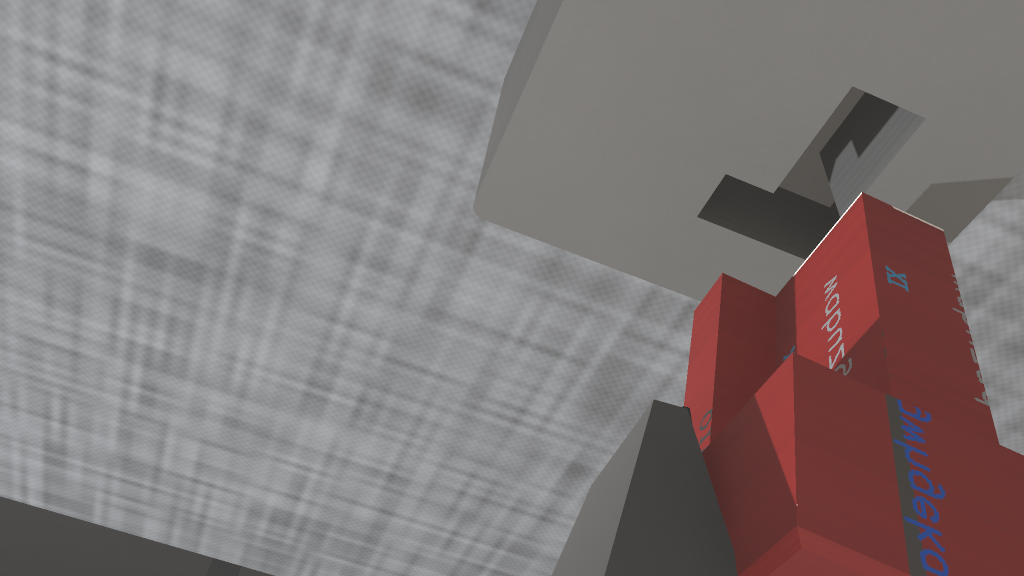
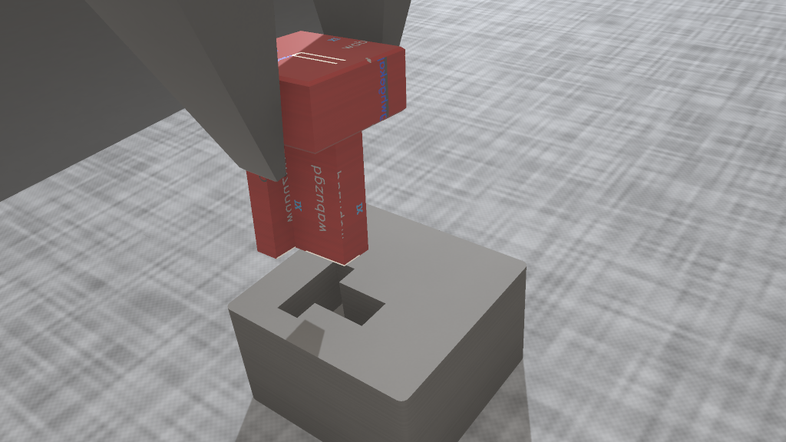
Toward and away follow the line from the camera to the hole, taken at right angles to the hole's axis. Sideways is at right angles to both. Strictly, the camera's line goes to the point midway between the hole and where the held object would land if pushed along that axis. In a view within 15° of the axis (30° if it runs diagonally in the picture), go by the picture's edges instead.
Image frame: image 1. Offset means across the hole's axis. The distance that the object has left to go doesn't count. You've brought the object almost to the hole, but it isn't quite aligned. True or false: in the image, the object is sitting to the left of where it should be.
True
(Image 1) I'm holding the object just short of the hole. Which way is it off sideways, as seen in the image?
Left.
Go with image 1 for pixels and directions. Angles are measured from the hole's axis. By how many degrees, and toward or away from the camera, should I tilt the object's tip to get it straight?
3.9 degrees, toward the camera.
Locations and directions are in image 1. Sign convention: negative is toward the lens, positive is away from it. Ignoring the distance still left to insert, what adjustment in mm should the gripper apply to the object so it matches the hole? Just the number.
-3.2
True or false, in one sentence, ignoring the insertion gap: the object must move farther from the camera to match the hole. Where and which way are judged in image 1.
False, it must not move farther from the camera.
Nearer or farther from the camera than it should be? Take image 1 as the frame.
farther
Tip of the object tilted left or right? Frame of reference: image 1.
Right
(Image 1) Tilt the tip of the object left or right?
Left
